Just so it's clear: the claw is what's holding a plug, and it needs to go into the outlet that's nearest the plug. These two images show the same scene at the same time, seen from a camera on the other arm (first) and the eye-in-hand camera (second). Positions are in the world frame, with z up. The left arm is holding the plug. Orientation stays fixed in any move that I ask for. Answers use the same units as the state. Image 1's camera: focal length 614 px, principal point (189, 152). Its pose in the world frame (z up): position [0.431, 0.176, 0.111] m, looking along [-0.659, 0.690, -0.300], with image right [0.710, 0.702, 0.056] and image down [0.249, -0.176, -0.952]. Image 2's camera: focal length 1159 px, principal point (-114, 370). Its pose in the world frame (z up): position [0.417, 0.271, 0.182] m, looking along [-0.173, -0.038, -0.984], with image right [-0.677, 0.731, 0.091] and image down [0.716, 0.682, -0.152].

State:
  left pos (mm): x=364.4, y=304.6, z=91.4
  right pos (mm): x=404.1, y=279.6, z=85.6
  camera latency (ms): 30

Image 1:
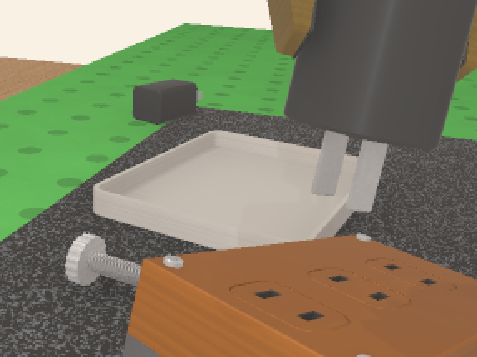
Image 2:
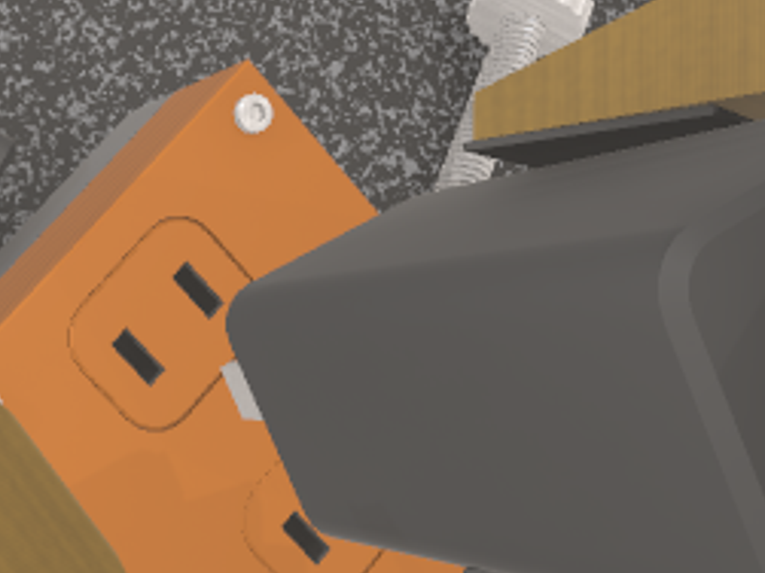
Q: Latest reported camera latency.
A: 30 ms
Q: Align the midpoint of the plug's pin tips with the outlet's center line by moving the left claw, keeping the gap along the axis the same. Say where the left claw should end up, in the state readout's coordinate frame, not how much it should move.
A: x=359.9, y=301.4, z=92.1
